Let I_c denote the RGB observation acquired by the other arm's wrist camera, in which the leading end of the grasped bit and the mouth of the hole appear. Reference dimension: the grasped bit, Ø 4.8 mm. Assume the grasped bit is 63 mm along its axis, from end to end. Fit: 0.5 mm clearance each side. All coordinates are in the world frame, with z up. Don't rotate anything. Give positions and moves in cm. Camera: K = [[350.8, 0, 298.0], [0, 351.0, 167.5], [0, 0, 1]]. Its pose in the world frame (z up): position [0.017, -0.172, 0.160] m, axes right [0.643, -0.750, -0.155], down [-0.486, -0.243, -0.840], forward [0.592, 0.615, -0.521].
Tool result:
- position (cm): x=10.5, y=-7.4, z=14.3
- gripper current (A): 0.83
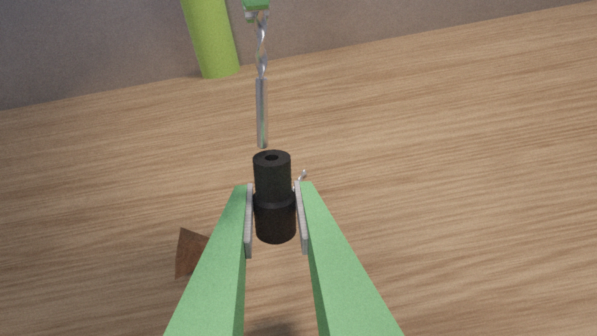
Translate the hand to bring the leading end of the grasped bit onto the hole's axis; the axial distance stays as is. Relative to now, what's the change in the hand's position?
x=-0.1, y=-0.6, z=0.0
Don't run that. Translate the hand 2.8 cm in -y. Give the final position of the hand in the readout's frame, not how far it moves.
x=10.5, y=-10.2, z=14.3
